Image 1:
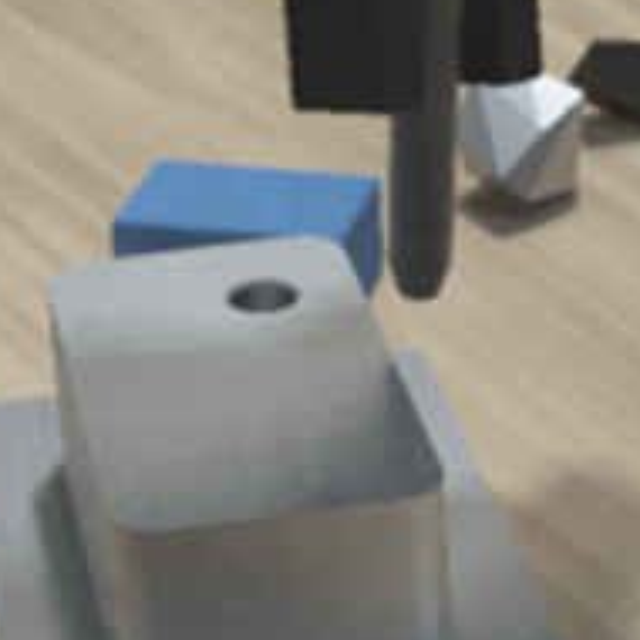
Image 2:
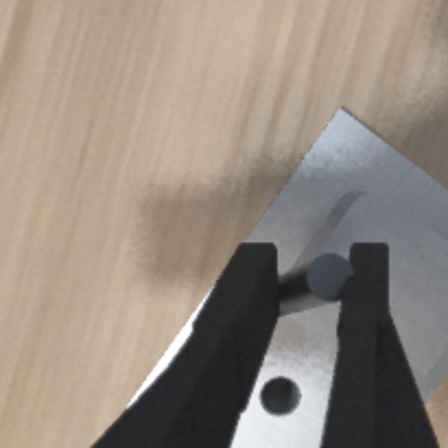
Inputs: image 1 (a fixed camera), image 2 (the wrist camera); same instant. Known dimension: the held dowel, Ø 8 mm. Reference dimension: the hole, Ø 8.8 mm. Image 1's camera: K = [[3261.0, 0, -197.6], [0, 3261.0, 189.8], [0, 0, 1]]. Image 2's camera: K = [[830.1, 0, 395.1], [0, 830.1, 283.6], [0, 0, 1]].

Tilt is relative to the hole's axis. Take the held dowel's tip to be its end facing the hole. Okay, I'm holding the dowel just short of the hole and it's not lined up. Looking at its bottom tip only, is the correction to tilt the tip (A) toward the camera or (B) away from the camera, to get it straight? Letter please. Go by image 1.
A

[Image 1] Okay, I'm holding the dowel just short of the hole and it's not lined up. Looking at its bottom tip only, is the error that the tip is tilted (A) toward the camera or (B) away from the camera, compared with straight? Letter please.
B

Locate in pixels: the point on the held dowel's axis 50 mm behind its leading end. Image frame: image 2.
[323, 280]

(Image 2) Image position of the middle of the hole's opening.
[280, 396]

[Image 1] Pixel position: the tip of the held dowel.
[418, 287]

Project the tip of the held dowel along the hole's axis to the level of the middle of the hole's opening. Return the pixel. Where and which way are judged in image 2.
[264, 297]

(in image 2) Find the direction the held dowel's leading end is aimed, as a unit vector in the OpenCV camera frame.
[-0.34, 0.09, 0.94]

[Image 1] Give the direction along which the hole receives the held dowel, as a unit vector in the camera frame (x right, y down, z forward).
[0.11, 0.90, 0.43]

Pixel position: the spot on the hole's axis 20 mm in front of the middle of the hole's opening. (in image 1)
[253, 155]

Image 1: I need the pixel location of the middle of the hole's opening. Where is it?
[262, 295]

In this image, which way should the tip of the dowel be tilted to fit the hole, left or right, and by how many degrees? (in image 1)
Right, 2 degrees

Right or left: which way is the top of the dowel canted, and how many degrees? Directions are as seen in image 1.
Right, 2 degrees

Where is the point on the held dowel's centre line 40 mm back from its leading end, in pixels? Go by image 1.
[426, 30]

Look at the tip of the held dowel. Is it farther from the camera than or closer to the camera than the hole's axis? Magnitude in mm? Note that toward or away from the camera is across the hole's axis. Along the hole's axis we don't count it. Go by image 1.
Closer, 14 mm

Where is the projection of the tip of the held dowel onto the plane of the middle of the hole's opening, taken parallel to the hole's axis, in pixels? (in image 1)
[420, 342]

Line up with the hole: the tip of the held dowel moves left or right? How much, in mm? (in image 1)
Left, 19 mm

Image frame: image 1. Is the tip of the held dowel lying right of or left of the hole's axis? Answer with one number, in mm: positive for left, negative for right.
-19

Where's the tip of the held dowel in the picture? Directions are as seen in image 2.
[265, 302]

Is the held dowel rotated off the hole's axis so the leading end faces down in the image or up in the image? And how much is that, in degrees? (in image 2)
Down, 12°

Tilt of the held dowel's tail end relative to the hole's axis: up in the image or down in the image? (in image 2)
Up
